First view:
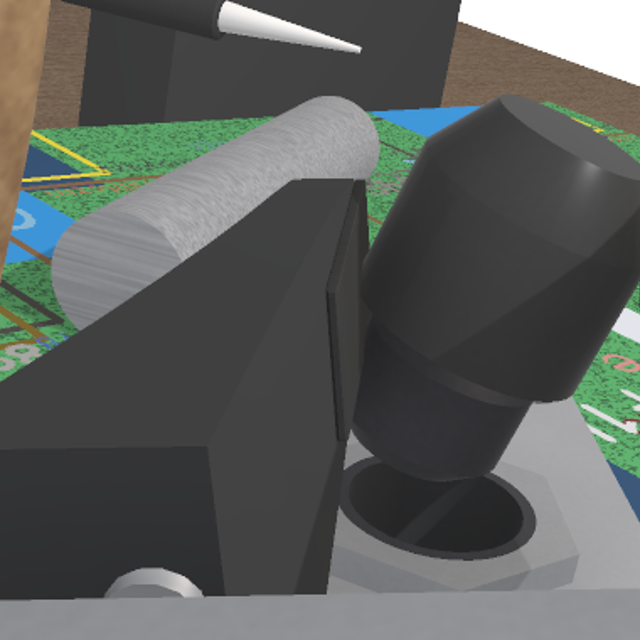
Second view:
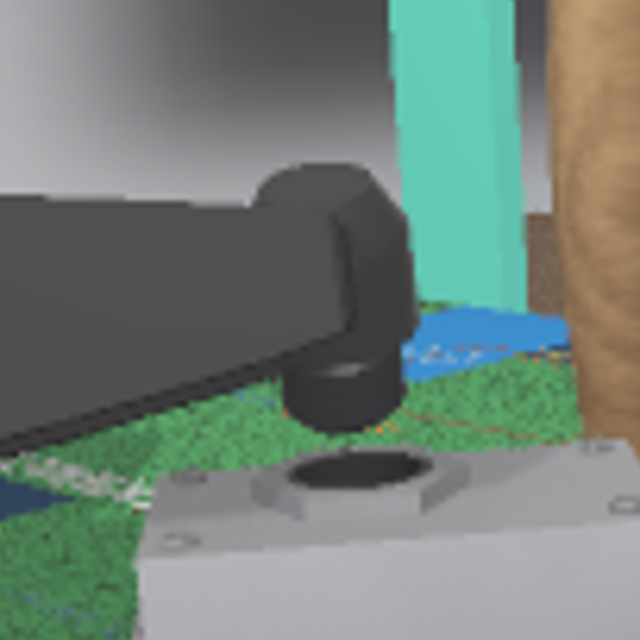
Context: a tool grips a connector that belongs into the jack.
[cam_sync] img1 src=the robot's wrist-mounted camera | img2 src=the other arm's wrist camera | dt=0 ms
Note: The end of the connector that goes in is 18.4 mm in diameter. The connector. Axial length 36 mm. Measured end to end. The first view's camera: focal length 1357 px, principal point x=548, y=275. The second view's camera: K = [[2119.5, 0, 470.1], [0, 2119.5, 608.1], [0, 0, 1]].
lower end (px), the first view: x=405, y=442
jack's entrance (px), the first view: x=436, y=503
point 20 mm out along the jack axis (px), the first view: x=474, y=331
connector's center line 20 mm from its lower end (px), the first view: x=496, y=278
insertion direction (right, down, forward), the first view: [-0.22, 0.92, 0.32]
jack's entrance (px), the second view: x=359, y=470
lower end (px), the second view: x=346, y=413
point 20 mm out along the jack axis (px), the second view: x=348, y=335
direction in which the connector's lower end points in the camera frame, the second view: [0.09, 0.82, 0.56]
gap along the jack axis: 7.4 mm
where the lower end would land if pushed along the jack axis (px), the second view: x=350, y=462
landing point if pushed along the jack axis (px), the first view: x=392, y=505

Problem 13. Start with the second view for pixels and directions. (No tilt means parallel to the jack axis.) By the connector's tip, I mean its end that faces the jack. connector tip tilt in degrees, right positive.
3

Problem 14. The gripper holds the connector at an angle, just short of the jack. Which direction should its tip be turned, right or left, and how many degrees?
Left, 3 degrees

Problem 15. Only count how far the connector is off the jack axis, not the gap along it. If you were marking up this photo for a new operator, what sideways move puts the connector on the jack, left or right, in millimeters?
Right, 1.1 mm

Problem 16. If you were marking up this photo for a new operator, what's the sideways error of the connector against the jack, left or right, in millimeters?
Left, 1.1 mm

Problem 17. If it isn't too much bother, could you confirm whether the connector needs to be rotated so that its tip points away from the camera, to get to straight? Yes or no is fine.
No

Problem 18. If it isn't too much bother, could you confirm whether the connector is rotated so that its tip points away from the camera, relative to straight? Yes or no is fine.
Yes

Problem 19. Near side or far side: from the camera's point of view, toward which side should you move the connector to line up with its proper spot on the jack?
Near side

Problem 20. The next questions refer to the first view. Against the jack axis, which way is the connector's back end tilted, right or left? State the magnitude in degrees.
15° right

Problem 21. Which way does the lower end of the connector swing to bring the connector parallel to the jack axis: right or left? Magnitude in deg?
15° right
